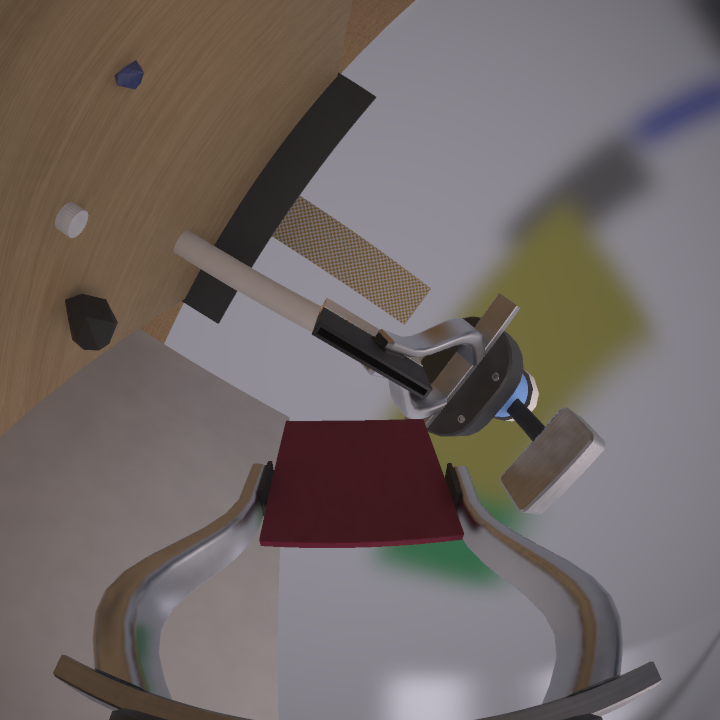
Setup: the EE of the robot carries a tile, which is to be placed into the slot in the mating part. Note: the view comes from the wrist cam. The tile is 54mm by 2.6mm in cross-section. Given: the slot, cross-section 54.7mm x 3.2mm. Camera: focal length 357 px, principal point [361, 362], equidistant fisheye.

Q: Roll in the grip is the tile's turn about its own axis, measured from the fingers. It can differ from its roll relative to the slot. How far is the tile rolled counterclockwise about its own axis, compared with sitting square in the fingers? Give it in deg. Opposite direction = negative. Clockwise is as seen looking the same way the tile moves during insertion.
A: 0.0

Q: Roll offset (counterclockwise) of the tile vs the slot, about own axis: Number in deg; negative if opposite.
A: 32.0

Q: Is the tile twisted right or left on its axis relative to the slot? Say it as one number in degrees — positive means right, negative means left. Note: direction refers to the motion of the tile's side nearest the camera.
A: -32.0

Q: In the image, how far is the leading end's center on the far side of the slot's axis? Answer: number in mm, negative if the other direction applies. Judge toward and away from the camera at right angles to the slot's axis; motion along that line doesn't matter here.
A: 16.1

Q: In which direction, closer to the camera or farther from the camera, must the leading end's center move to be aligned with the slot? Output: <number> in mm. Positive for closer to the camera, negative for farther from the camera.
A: 16.1
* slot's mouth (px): [374, 363]
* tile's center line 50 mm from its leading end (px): [361, 519]
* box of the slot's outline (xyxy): [316, 327, 428, 396]
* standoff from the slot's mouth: 20.0 mm
